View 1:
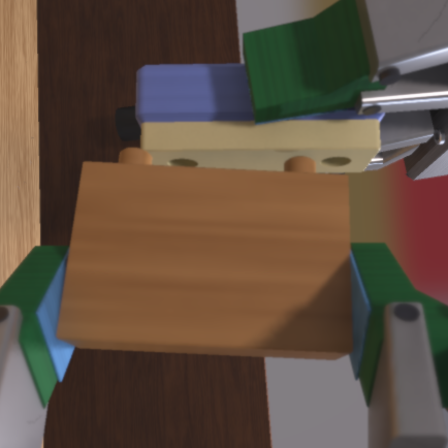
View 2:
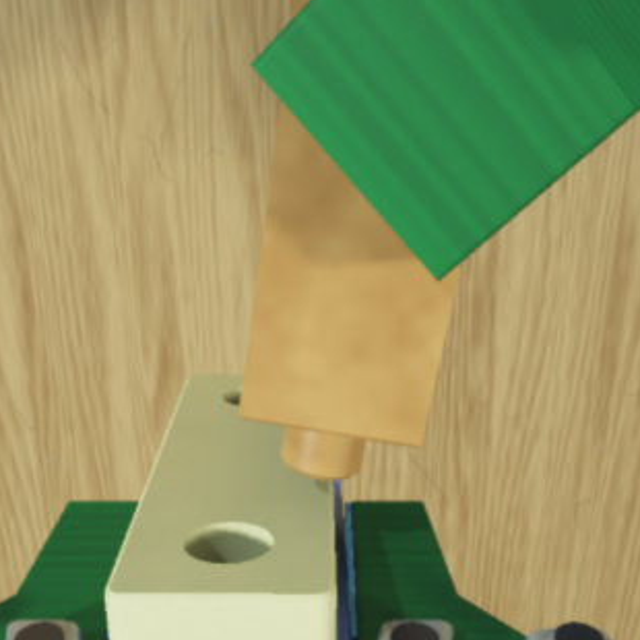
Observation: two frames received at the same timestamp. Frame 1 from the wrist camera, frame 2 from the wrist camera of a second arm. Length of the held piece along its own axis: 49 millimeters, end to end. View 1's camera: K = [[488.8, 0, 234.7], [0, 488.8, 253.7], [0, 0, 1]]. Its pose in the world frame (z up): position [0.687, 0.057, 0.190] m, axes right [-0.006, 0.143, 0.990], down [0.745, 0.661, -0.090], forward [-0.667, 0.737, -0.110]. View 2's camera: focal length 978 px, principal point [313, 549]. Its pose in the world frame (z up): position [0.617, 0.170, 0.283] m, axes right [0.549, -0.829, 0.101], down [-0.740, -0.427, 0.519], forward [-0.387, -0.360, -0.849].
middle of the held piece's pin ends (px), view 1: [218, 158]
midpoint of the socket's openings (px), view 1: [259, 162]
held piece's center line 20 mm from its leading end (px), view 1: [213, 231]
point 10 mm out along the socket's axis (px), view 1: [259, 198]
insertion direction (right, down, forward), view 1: [-0.01, -0.99, 0.15]
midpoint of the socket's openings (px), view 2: [243, 457]
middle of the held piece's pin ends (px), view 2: [325, 408]
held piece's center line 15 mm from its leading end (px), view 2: [346, 284]
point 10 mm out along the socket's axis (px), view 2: [240, 370]
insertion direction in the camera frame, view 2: [0.00, 0.89, 0.46]
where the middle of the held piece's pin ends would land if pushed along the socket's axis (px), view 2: [324, 423]
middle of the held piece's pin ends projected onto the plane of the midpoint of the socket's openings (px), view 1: [218, 151]
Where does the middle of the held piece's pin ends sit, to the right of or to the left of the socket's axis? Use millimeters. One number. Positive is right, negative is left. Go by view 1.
-11
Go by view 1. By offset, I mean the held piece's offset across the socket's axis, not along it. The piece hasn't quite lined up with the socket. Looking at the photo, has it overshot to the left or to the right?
It has overshot to the left.
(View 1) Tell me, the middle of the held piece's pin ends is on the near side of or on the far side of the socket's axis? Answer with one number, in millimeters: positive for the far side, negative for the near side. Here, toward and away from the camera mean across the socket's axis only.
-9
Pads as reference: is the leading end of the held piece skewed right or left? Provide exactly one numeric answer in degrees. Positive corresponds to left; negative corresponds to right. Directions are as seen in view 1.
-3
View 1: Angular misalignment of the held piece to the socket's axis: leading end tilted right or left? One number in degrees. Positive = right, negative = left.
3
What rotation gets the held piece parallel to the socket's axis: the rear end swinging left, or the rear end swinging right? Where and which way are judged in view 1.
right
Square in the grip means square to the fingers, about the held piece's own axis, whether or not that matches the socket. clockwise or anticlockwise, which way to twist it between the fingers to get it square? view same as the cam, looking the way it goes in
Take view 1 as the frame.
anticlockwise
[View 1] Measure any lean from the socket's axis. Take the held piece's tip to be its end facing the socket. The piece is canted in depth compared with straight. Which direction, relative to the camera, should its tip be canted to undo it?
Toward the camera
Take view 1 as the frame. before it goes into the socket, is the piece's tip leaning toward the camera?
no
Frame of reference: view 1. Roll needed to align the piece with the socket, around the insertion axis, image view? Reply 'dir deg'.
ccw 2
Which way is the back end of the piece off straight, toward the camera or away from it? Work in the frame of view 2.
Away from the camera, by 3°.
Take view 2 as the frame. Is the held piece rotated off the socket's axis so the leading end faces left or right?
left
